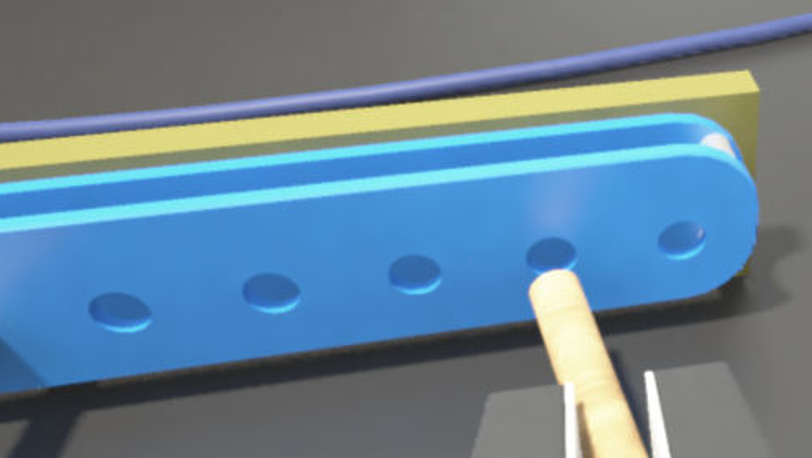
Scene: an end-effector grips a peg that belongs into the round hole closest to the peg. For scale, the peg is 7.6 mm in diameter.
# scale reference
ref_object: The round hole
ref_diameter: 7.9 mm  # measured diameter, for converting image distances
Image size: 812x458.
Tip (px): [554, 288]
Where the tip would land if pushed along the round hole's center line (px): [552, 266]
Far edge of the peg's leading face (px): [555, 304]
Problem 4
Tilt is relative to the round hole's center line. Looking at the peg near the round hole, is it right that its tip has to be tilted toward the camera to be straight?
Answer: No
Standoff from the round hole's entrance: 0.0050 m
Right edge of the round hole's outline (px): [577, 254]
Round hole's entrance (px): [551, 257]
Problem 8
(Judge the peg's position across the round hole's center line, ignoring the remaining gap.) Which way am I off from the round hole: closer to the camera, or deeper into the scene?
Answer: Deeper into the scene.
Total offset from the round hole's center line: 0.0019 m
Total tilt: 13°
